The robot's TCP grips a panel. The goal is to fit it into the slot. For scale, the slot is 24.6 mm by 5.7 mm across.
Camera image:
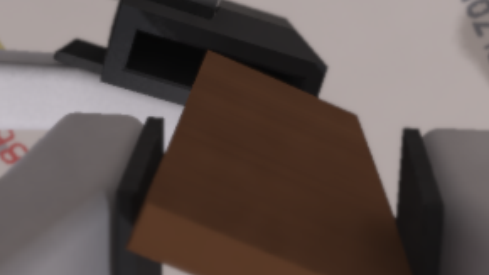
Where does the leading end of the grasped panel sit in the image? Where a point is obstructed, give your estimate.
(277, 95)

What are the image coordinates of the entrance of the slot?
(215, 74)

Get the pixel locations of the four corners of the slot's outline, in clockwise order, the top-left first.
(136, 29), (303, 79), (291, 117), (124, 68)

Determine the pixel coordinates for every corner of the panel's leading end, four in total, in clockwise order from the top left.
(208, 49), (357, 114), (345, 140), (197, 75)

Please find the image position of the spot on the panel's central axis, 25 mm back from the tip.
(278, 129)

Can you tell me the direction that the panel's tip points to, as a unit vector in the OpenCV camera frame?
[-0.03, -0.23, 0.97]

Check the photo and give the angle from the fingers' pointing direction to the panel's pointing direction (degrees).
6°

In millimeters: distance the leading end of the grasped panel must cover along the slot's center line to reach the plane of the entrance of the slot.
Unclear from nearly end-on: roughly 0 to 9 mm. A look from the side would help.

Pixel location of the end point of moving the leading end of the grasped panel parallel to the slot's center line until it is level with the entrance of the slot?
(276, 93)

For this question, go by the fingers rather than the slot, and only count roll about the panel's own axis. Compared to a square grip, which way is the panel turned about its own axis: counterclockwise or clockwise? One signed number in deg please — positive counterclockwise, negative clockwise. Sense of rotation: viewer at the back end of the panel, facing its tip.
-21

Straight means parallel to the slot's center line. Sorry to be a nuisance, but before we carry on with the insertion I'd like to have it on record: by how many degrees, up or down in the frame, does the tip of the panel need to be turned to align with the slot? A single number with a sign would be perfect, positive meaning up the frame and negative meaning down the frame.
+2°

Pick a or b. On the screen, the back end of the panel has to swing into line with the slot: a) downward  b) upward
a

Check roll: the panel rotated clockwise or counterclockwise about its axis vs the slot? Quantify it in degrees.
clockwise, 6°

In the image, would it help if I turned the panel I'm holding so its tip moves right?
No

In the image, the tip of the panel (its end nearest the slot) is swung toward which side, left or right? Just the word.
right

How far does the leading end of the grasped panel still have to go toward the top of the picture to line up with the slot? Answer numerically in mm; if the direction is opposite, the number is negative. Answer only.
3.0

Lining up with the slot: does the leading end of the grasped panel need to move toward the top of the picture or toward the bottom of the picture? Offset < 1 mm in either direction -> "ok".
up
